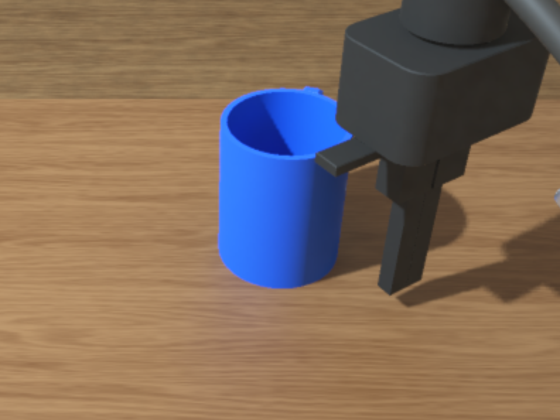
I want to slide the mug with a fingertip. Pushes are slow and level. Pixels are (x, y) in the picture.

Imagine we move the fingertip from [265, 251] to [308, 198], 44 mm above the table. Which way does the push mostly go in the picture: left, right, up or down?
up

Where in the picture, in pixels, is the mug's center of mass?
[284, 190]

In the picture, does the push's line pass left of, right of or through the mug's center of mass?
Right of it

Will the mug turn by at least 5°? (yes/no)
yes
